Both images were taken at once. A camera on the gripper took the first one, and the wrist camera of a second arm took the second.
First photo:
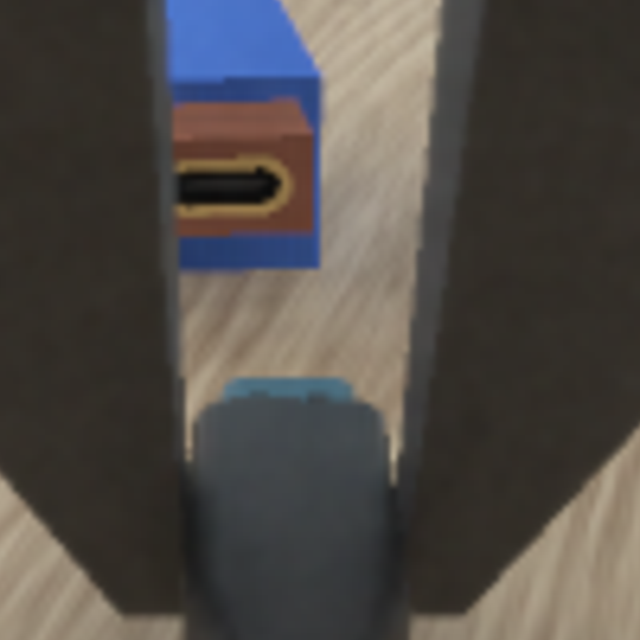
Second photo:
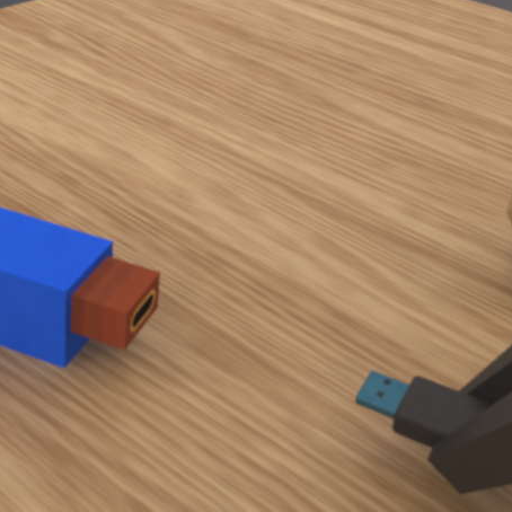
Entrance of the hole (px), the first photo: [224, 187]
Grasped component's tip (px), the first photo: [288, 394]
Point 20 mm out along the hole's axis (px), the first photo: [251, 269]
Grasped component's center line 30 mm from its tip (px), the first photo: [296, 625]
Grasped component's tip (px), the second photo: [363, 386]
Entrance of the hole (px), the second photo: [142, 310]
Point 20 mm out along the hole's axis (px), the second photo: [246, 343]
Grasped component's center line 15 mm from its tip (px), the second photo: [451, 421]
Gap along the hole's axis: 41 mm
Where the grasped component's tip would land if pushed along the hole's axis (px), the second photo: [142, 314]
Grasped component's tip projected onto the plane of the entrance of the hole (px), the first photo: [225, 197]
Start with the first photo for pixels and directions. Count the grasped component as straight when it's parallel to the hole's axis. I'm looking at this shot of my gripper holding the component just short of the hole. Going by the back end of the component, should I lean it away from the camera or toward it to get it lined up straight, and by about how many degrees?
Away from the camera, 2°
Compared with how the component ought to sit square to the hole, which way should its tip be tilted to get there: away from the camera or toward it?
Toward it
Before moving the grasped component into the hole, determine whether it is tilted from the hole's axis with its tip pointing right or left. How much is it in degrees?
Right, 6°
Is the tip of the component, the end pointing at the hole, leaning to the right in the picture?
Yes
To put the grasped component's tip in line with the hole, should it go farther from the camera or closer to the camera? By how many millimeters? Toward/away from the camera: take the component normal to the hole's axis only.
Closer, 1 mm
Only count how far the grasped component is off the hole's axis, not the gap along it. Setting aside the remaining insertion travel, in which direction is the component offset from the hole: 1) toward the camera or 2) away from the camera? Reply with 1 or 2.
2
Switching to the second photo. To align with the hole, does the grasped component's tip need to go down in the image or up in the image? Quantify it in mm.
Up, 1 mm
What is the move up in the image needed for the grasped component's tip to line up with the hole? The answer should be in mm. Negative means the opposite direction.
1
